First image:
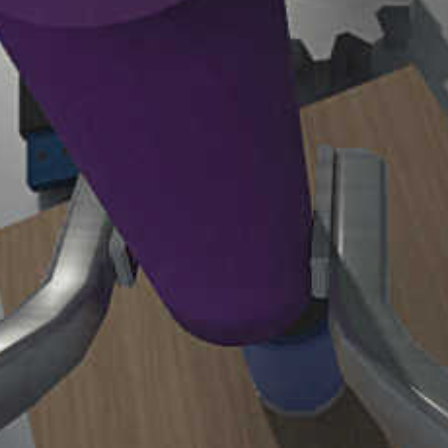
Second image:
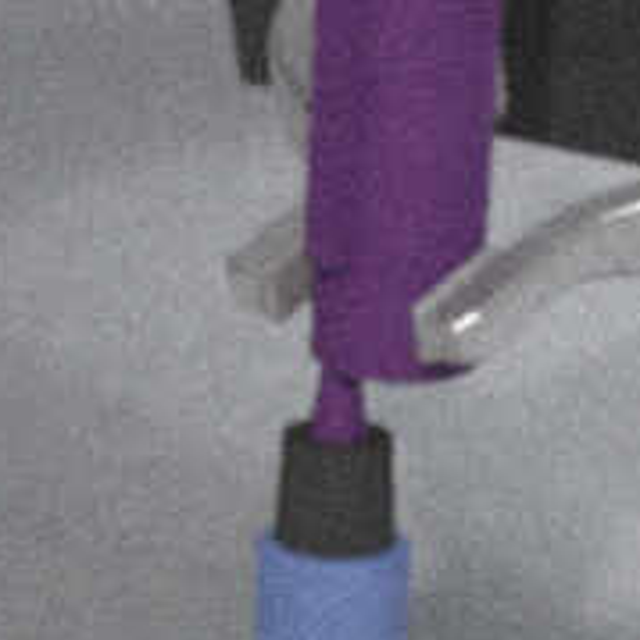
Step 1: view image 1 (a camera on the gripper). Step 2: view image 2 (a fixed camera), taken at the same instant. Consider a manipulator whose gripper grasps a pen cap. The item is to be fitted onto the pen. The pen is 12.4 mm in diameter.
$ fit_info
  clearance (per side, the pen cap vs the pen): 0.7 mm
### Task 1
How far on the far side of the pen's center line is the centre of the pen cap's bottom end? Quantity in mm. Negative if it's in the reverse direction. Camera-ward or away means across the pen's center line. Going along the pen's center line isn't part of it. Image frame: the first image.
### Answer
-3
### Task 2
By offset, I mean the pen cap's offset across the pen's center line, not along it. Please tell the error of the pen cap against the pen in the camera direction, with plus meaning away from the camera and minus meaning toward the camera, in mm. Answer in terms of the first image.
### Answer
-3 mm
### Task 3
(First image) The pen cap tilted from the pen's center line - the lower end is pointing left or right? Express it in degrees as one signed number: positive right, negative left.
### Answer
1.0
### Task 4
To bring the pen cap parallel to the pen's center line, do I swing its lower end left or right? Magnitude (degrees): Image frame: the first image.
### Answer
1.0 degrees left
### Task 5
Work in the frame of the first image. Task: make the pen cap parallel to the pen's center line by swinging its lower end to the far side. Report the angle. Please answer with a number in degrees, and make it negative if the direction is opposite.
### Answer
0.9
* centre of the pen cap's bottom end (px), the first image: (237, 264)
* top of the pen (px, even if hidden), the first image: (274, 230)
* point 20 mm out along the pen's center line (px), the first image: (259, 147)
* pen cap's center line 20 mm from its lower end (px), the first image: (208, 184)
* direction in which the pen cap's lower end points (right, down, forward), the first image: [0.11, 0.56, 0.82]
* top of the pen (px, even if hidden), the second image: (340, 362)
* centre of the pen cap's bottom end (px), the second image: (394, 358)
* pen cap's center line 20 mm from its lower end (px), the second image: (405, 162)
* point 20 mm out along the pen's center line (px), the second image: (348, 165)
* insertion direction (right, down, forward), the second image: [-0.05, 0.90, 0.43]
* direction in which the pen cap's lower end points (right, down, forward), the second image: [-0.07, 0.89, 0.45]
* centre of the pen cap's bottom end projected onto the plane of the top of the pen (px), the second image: (393, 361)
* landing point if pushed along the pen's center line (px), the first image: (237, 265)
